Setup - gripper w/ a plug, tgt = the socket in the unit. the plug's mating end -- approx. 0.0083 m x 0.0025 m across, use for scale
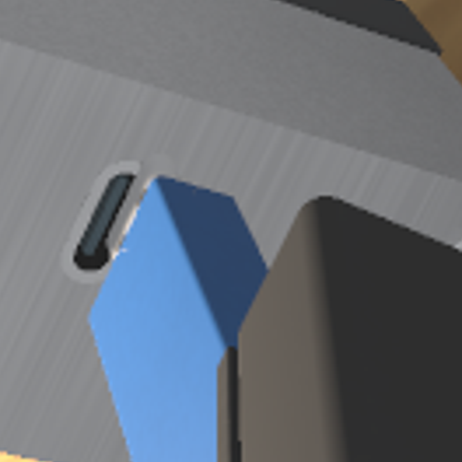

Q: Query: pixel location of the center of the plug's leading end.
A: [139, 203]
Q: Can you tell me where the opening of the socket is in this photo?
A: [107, 222]
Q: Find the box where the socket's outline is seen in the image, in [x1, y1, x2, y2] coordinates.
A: [74, 172, 142, 271]
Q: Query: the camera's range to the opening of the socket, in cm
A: 14.0 cm
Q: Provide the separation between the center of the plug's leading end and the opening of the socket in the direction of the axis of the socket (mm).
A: 5.1
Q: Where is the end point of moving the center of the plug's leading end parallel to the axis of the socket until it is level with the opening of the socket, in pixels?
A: [124, 166]
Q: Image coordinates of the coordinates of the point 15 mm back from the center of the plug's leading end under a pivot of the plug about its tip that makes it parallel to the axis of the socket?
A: [191, 329]
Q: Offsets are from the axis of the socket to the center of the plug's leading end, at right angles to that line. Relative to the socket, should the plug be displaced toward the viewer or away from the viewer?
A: Away from the viewer
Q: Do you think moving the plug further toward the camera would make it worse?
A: Yes
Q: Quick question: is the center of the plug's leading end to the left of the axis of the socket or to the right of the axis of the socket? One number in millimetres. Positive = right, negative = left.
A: 2.6
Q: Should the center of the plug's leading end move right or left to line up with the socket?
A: left
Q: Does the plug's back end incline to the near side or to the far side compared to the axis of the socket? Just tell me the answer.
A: near side
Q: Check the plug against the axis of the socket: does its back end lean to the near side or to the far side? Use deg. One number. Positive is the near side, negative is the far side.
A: 2.3
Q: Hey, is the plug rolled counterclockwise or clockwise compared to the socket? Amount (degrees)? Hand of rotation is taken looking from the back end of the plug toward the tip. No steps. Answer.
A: 0.3 deg counterclockwise
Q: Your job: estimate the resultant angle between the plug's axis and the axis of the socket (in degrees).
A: 2.3
